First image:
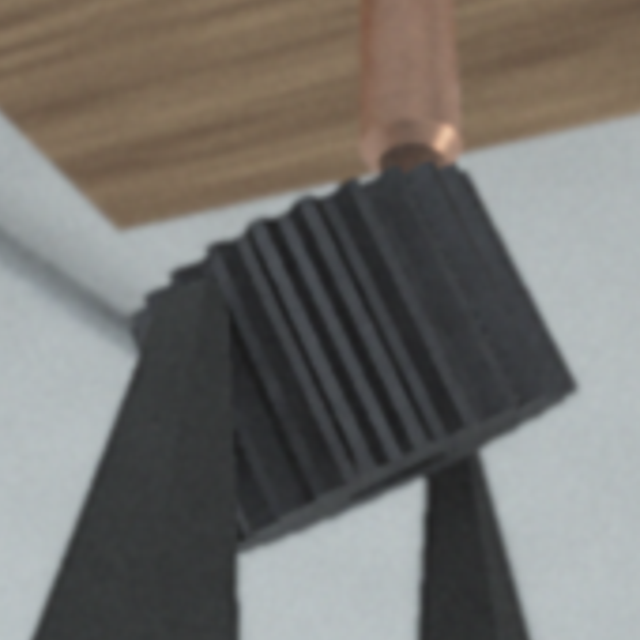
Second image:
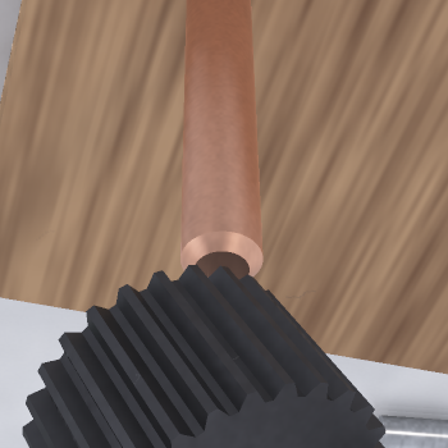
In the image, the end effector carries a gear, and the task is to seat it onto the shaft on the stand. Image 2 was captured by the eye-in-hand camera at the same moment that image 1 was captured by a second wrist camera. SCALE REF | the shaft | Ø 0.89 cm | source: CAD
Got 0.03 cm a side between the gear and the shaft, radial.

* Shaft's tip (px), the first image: (411, 163)
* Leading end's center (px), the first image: (302, 258)
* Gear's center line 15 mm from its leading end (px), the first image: (381, 425)
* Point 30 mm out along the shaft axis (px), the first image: (423, 494)
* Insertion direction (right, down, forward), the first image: [0.00, -0.85, 0.52]
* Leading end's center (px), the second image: (161, 389)
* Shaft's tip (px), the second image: (221, 270)
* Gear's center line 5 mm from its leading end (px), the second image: (182, 420)
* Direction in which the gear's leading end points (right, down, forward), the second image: [-0.45, -0.41, 0.79]
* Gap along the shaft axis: 10.2 mm
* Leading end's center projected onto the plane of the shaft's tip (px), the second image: (164, 311)
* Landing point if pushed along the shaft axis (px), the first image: (304, 156)
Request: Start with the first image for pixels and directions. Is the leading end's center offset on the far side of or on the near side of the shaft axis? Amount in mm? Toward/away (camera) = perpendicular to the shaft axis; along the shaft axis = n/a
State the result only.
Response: Near side, 1.1 mm
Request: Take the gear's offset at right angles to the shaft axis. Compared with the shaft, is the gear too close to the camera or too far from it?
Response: Too close
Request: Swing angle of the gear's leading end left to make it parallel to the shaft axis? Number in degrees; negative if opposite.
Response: -24.5
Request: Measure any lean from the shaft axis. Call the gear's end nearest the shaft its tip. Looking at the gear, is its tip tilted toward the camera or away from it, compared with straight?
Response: toward
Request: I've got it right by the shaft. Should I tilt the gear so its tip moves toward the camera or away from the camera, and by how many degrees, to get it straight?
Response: Tip away from the camera, 16.4°
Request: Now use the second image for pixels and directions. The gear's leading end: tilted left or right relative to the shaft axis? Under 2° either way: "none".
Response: Left
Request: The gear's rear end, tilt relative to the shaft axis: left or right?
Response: Right
